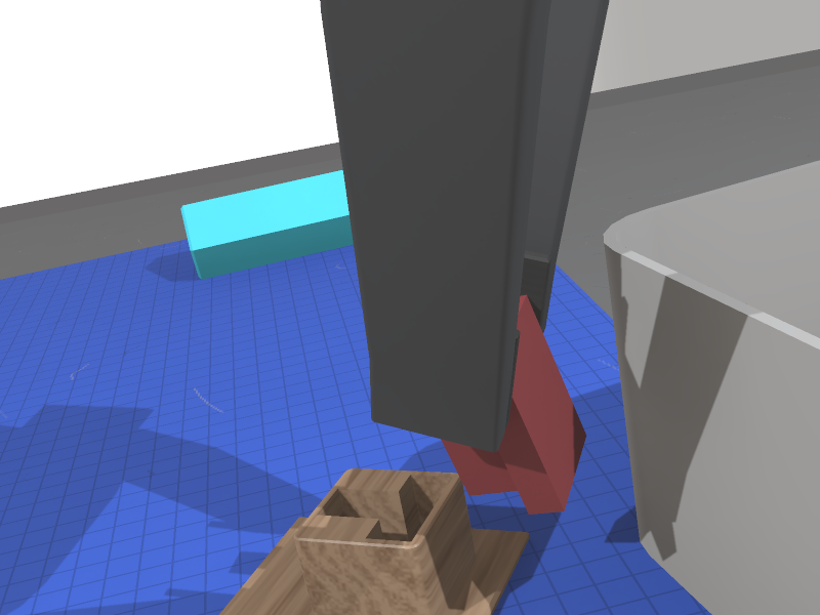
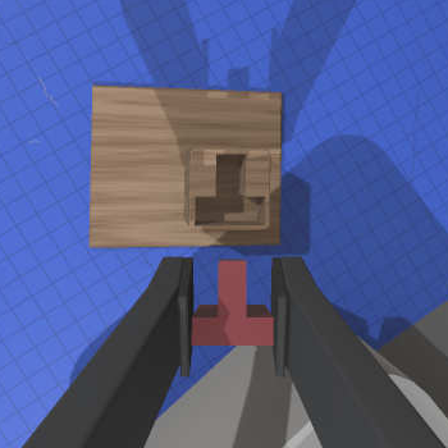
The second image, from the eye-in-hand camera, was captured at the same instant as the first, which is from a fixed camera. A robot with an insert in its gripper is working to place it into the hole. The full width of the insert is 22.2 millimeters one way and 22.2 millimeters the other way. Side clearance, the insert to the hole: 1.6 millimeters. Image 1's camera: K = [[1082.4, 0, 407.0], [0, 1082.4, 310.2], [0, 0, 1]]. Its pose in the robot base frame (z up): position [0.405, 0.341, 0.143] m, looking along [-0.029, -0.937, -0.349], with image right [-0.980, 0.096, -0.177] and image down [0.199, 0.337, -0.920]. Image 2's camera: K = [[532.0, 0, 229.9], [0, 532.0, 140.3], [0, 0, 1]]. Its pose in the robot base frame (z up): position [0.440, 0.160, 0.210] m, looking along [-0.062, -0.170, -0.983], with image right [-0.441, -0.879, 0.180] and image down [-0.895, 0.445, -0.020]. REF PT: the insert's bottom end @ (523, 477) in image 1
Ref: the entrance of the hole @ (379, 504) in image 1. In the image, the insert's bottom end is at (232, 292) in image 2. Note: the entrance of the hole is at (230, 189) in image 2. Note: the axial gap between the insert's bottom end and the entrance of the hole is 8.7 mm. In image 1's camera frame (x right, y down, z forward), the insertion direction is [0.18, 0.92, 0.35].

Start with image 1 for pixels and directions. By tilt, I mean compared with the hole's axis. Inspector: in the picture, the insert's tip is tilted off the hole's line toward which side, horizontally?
Right
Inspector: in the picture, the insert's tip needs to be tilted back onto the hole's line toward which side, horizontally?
Left
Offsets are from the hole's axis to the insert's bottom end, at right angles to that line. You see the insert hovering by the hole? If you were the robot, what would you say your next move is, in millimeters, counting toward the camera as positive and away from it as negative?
-15.2 mm
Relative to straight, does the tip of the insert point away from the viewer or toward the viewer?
away
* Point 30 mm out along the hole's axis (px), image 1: (352, 379)
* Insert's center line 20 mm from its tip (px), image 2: (232, 298)
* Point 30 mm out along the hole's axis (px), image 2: (248, 196)
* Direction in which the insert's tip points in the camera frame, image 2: [0.00, 0.20, 0.98]
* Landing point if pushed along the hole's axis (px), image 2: (227, 286)
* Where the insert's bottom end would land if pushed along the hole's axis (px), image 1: (529, 514)
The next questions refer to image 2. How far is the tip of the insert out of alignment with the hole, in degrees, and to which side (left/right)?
10 degrees, right
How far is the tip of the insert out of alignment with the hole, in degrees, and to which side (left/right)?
10 degrees, right
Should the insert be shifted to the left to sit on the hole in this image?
No
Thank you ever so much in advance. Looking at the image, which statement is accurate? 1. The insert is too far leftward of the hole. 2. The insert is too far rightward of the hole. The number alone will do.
1
